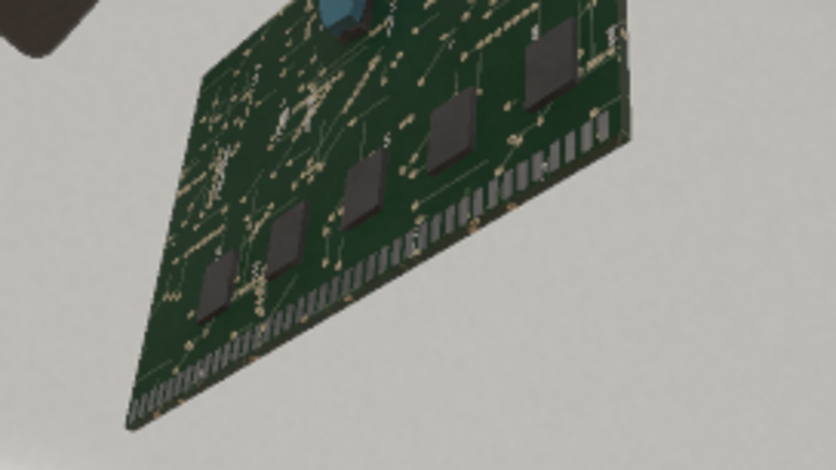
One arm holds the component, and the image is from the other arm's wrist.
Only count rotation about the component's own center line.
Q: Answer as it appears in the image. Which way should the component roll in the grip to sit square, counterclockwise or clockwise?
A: clockwise

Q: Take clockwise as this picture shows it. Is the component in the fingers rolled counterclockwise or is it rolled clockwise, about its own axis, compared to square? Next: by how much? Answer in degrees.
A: counterclockwise, 8°

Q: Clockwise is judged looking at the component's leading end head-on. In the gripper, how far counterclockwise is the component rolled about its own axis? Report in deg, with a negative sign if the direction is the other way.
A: 8

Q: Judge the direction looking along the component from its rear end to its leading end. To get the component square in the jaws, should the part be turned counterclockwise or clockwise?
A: counterclockwise
